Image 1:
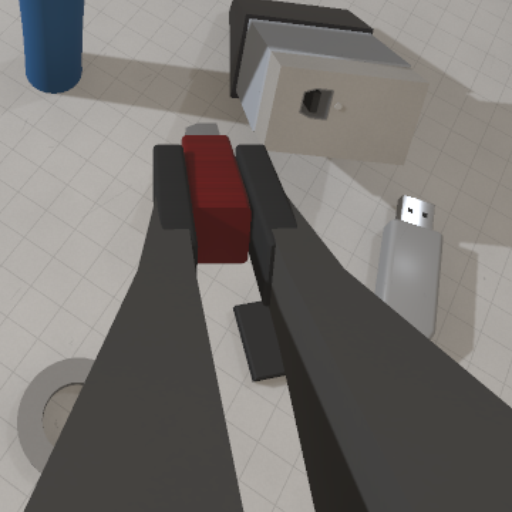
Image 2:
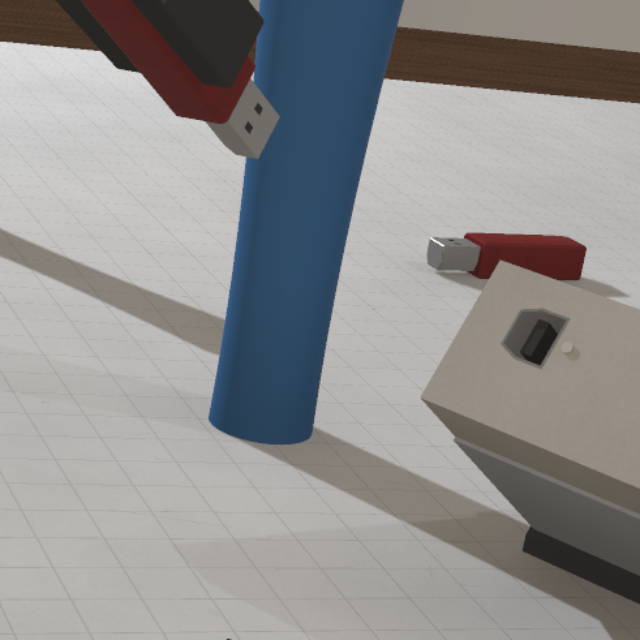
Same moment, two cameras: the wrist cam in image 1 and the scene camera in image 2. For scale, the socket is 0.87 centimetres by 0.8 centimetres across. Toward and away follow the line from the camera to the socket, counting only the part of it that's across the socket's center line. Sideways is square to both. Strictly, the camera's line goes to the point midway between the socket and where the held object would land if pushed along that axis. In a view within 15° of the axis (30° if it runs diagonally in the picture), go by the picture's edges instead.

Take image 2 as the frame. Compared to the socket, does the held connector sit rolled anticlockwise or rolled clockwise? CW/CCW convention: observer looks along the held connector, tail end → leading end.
Anticlockwise
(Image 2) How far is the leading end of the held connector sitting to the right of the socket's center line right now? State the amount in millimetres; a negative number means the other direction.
-15
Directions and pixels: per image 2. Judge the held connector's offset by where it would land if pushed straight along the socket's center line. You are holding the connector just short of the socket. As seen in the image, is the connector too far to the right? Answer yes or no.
No
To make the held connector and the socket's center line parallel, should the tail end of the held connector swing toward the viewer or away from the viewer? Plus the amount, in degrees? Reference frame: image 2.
2° toward
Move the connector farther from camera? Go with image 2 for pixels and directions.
No
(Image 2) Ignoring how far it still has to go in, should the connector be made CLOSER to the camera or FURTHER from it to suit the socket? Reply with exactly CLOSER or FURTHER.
CLOSER
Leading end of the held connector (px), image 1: [200, 138]
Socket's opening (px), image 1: [316, 103]
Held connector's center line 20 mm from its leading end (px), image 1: [207, 173]
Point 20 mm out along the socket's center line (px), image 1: [334, 129]
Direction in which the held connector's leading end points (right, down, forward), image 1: [-0.01, -0.39, 0.92]
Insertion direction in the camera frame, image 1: [-0.02, -0.42, 0.91]
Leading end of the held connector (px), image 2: [251, 135]
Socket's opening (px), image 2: [533, 335]
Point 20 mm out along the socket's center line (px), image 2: [488, 276]
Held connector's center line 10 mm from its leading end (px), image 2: [222, 99]
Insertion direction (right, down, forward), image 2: [0.43, 0.43, 0.79]
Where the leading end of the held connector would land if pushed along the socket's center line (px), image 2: [355, 257]
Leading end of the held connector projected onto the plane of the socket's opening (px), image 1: [188, 83]
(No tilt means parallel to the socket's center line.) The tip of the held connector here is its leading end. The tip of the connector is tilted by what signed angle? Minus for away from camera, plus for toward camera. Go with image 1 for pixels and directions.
-2°
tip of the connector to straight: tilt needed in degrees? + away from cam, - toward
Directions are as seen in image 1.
-2°
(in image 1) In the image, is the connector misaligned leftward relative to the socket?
Yes
